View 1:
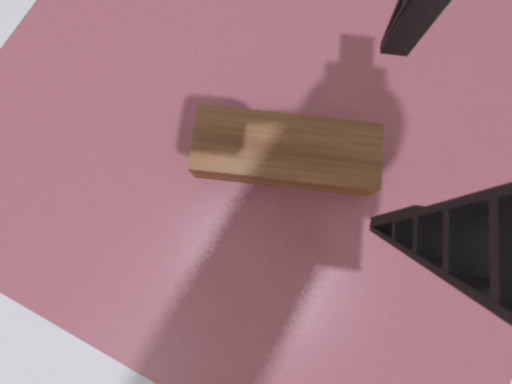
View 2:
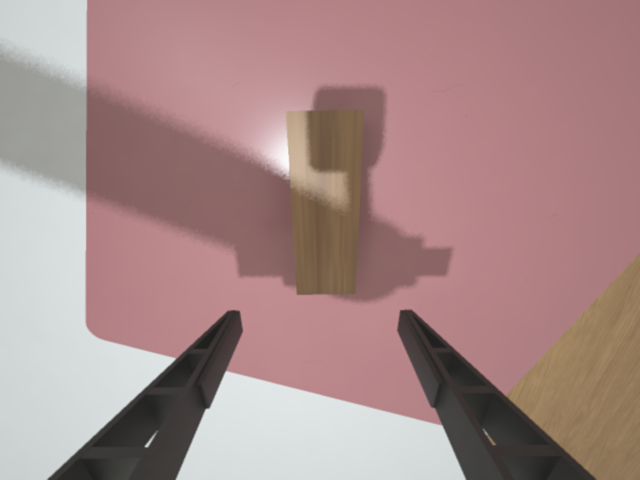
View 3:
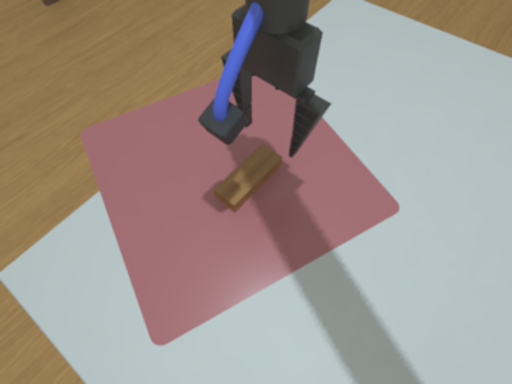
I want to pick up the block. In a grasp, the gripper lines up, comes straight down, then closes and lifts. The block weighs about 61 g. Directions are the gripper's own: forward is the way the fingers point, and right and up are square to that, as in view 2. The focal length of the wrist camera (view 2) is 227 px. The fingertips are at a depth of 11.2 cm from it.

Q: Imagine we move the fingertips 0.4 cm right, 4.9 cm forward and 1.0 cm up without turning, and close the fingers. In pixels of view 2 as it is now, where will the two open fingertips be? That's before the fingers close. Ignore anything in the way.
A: (269, 259) and (383, 258)

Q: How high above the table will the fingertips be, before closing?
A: 1.6 cm

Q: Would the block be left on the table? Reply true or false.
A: false

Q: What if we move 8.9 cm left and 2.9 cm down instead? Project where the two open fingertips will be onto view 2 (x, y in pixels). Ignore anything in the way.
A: (82, 365) and (225, 364)

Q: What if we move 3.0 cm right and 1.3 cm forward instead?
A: (303, 303) and (444, 303)
